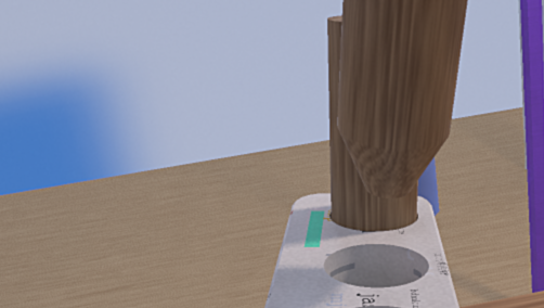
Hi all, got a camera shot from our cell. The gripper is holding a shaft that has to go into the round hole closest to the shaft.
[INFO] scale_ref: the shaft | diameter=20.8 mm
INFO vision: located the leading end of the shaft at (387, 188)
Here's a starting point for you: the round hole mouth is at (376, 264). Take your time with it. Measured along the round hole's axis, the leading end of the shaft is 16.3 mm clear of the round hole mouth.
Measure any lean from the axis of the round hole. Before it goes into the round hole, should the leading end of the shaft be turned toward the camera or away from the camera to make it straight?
toward

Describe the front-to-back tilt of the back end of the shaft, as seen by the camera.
Leaning toward the camera

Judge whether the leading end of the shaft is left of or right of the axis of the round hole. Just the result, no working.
right

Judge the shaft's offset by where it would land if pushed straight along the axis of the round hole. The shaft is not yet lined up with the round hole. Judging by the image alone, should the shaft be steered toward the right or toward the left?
Toward the left

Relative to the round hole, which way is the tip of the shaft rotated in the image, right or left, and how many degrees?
Left, 4 degrees

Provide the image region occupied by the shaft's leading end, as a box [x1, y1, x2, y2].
[365, 179, 409, 198]

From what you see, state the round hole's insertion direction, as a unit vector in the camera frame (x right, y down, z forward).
[0.00, 0.91, 0.41]

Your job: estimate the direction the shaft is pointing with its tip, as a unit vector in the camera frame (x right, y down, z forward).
[-0.06, 0.85, 0.52]

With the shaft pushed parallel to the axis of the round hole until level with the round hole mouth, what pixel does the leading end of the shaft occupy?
(386, 265)

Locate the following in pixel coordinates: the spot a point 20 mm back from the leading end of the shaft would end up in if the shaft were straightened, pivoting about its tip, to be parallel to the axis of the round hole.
(389, 83)
